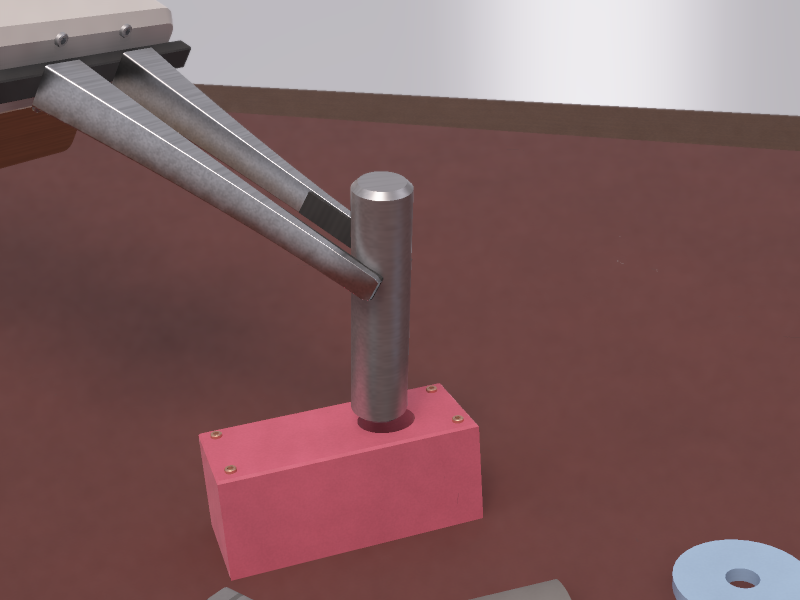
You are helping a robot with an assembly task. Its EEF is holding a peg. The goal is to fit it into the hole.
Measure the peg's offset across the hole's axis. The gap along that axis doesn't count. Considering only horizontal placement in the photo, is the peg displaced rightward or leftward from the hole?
It's displaced leftward.

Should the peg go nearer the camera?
No

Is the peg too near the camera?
Yes

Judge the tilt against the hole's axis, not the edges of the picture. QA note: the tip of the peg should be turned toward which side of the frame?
Right

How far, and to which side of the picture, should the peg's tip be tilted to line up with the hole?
5° to the right

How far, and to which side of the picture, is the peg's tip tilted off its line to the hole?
5° to the left

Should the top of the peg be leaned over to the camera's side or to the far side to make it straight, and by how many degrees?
To the far side, 9 degrees.
